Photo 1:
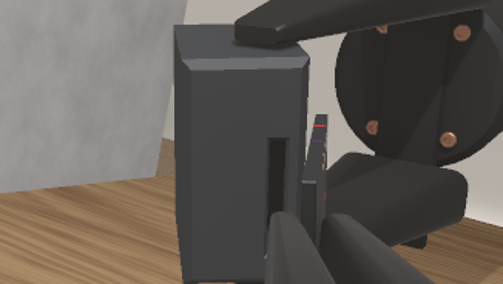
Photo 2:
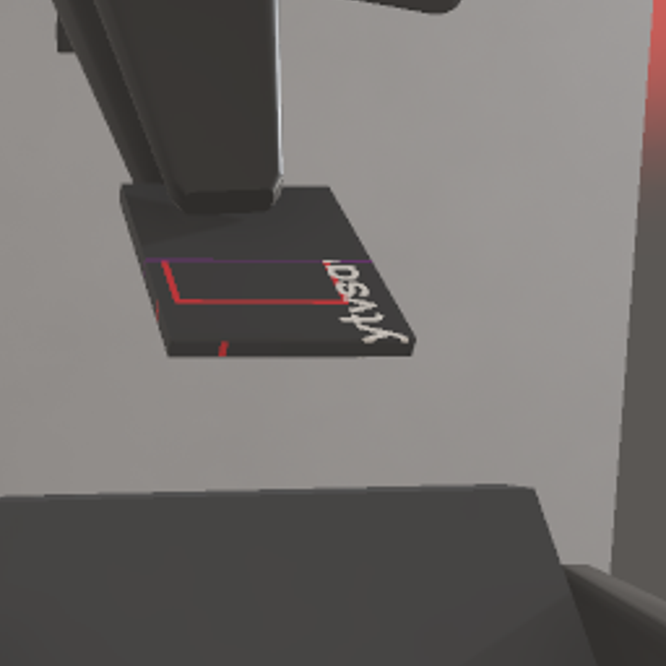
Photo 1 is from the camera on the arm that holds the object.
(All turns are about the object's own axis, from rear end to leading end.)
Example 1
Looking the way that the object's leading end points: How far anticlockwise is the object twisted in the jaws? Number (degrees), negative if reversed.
5

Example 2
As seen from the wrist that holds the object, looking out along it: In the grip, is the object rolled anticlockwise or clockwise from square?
anticlockwise

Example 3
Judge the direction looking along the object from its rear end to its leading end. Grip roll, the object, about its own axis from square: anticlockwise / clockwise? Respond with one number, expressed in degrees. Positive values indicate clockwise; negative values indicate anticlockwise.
-5

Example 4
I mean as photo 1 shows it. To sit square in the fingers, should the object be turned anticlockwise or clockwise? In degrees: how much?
5 degrees clockwise
